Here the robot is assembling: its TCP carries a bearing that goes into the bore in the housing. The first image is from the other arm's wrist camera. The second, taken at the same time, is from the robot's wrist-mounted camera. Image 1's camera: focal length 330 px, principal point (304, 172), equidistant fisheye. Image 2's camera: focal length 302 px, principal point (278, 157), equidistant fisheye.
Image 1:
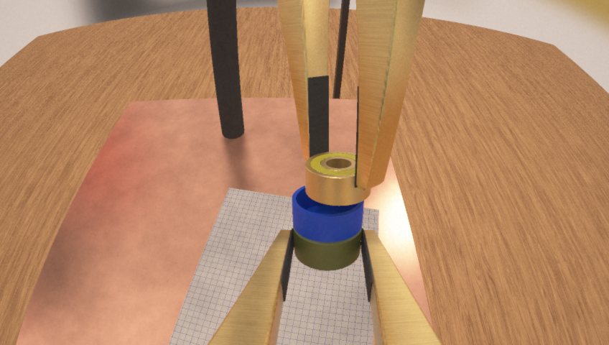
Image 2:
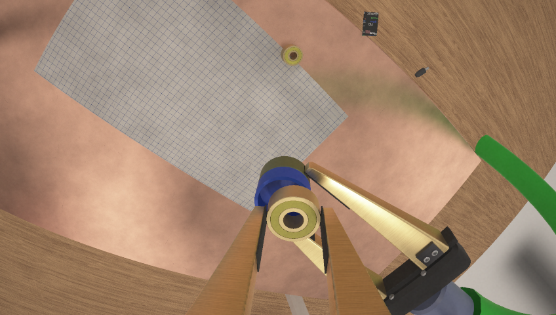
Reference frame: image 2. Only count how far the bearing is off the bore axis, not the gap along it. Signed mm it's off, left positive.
-7 mm

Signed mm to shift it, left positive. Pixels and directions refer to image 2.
7 mm

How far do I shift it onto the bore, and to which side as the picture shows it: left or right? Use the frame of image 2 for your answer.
7 mm to the left
